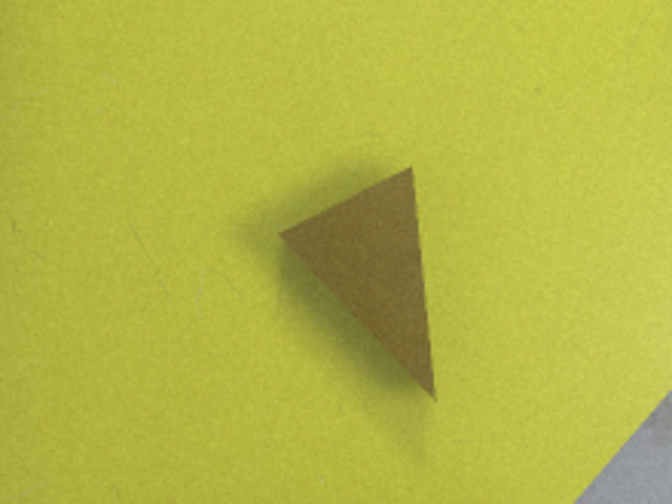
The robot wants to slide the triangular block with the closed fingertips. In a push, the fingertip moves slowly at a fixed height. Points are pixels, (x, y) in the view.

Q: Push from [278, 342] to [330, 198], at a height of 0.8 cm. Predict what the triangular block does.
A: It slides, and turns clockwise by about 40° (seen from above).
